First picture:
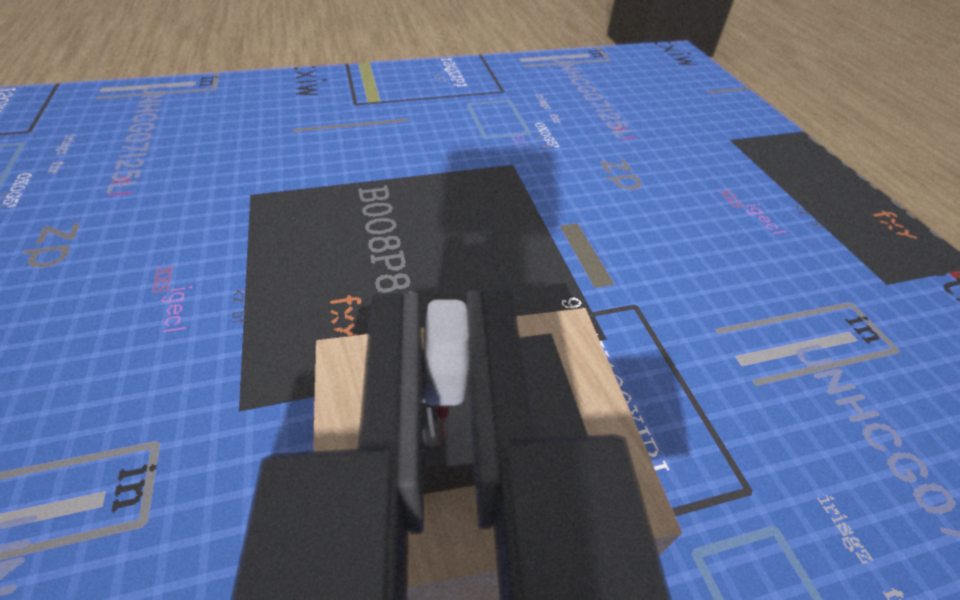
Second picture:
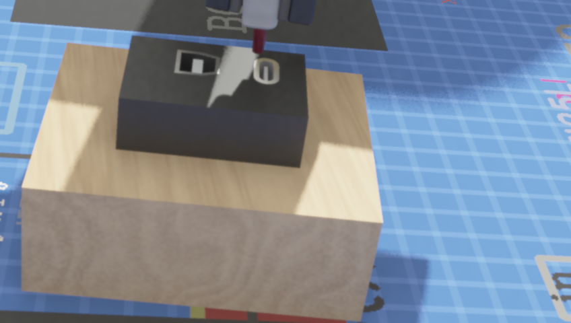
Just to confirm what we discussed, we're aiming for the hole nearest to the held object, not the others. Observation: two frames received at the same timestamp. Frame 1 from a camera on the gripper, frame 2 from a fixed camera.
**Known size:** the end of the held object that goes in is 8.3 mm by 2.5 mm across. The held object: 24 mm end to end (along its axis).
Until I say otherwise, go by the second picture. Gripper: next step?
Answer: Swing the held object's back end 3° right, pivoting on its tip. Roll it 6° counterclockwise, as seen from its back end. Shift the held object 2 mm right. Then slide it straight in.
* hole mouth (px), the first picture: [430, 420]
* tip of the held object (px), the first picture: [441, 401]
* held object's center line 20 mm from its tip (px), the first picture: [446, 336]
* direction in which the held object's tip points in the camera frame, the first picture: [-0.09, 0.68, 0.72]
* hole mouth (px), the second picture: [266, 71]
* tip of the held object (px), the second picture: [259, 45]
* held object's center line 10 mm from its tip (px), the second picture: [262, 5]
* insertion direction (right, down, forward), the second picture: [-0.13, 0.82, 0.56]
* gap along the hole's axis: 6 mm
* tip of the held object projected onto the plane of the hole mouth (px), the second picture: [255, 70]
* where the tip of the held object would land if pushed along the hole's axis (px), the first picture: [442, 417]
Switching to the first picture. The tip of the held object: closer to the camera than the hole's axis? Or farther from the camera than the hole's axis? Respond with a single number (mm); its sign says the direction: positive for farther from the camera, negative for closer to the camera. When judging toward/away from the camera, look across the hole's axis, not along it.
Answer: 0
